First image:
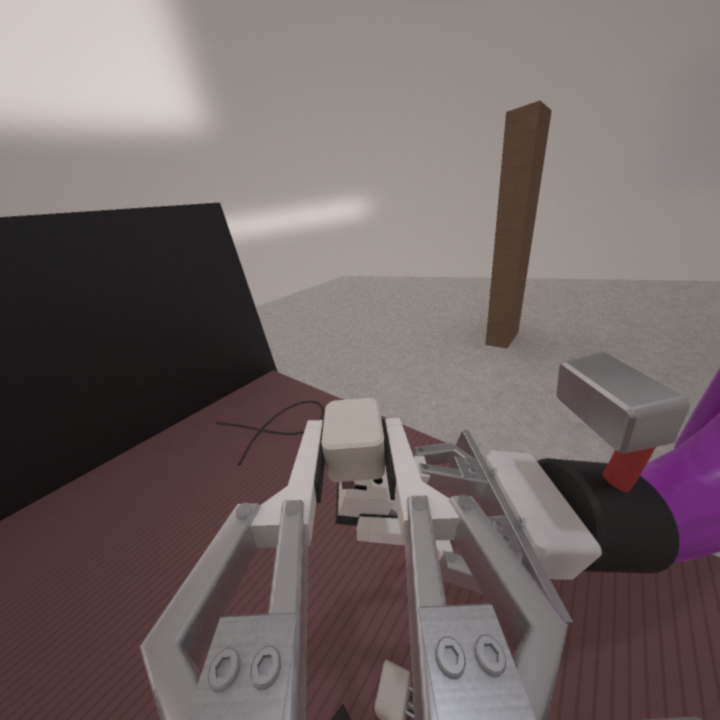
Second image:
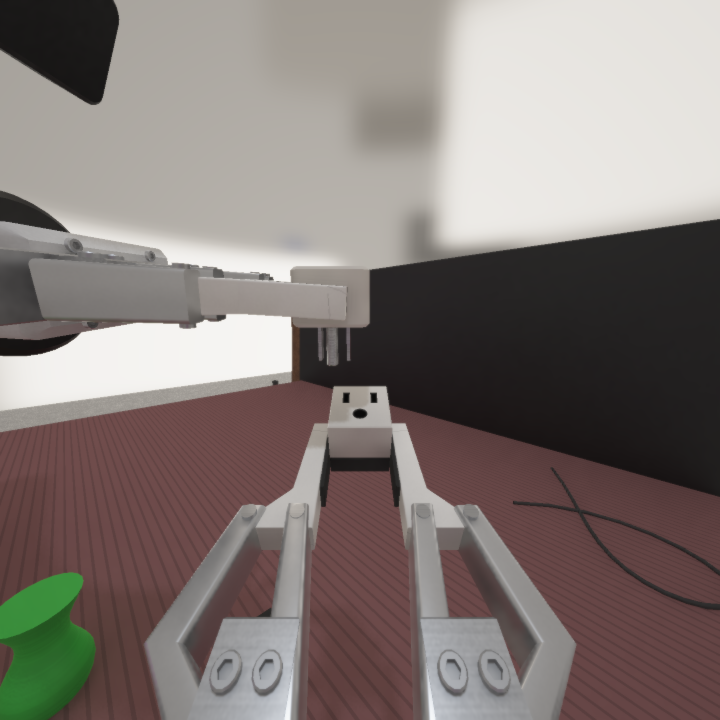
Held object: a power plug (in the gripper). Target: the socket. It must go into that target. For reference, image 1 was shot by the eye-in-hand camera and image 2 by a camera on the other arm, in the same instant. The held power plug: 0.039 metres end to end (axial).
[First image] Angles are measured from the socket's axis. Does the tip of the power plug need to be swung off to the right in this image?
No.

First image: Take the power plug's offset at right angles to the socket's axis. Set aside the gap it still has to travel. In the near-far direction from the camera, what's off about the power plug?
It's too near the camera.

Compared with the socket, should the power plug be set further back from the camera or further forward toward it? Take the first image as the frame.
Further back

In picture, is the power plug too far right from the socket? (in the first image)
No

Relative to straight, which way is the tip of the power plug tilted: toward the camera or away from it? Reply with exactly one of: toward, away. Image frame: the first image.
away
